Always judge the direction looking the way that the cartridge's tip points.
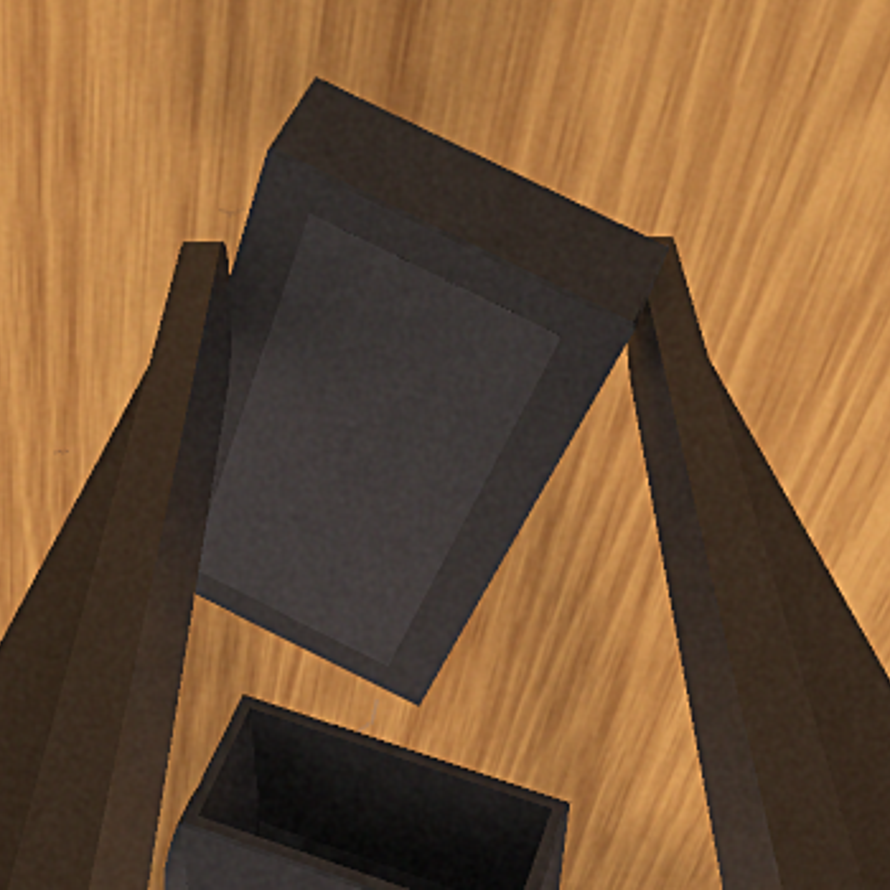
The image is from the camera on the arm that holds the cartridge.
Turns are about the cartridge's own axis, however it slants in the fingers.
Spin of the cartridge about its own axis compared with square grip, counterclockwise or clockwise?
clockwise
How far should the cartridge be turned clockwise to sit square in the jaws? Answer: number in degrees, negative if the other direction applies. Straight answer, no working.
-23
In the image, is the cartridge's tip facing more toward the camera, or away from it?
away
